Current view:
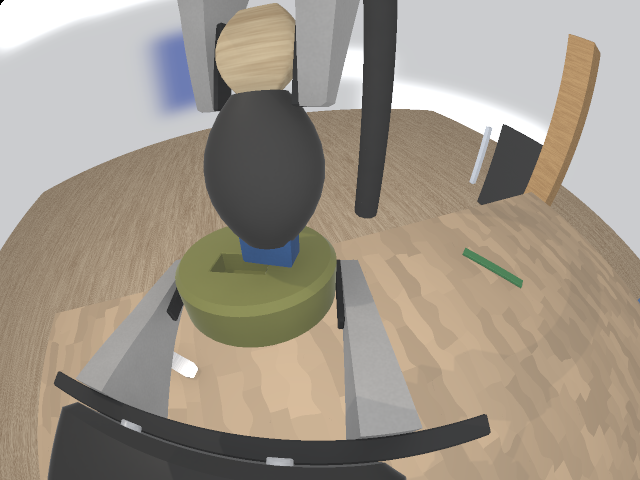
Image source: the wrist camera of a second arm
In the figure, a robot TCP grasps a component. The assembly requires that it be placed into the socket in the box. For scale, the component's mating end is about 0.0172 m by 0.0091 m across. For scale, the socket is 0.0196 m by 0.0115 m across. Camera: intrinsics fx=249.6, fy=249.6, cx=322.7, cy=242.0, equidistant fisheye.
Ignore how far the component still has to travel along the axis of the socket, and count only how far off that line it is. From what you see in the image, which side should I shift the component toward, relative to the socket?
The left
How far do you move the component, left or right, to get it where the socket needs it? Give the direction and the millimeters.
10.7 mm left
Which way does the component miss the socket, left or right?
right
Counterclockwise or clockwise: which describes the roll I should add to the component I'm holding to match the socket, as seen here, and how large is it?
Counterclockwise, 8°.
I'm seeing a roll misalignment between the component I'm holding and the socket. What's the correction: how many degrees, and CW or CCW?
8° CCW
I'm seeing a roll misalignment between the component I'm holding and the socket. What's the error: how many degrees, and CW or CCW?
8° CW
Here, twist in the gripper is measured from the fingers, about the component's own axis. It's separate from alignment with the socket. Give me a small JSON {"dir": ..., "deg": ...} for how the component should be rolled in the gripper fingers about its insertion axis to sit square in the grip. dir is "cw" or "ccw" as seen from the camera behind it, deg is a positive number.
{"dir": "cw", "deg": 11}
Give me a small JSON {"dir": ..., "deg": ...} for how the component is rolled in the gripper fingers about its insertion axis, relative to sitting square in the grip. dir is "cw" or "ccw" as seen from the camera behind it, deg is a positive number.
{"dir": "ccw", "deg": 11}
